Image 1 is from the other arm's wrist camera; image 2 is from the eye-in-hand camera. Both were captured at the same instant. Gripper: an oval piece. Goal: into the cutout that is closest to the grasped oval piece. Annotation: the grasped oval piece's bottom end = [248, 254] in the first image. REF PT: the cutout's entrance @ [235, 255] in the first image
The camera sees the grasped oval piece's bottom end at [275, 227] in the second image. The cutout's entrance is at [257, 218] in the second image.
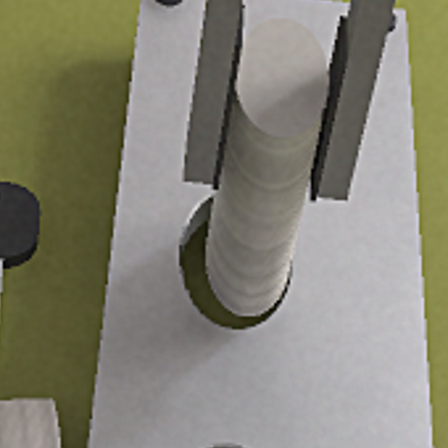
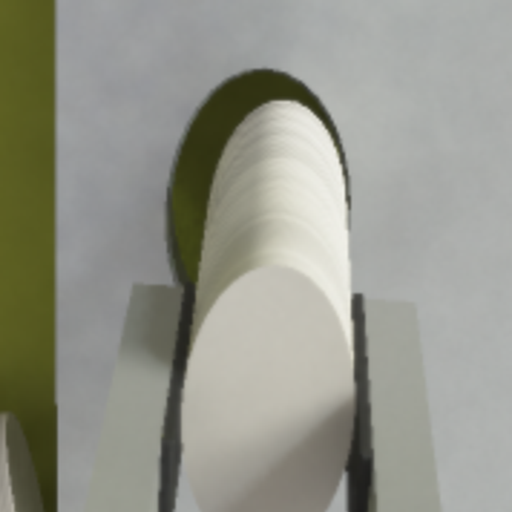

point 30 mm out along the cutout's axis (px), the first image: [261, 131]
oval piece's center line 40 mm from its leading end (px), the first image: [280, 83]
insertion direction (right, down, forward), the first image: [-0.11, 0.71, 0.69]
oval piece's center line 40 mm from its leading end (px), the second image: [267, 408]
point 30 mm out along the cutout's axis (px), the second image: [254, 345]
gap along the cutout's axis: 1.2 mm
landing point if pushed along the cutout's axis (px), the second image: [275, 223]
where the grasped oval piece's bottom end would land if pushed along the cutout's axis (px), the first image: [247, 258]
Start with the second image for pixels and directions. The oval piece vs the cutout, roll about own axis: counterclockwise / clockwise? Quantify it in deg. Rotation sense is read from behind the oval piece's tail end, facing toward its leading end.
clockwise, 0.7 deg
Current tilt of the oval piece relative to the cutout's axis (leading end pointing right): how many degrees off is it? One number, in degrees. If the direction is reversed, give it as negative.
+1.0
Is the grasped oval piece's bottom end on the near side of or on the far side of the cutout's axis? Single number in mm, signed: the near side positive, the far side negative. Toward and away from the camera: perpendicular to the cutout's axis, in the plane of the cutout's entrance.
-0.5
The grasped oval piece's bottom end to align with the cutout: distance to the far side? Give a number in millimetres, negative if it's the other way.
-0.5
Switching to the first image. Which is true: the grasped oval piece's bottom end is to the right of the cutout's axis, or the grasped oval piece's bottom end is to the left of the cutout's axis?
right
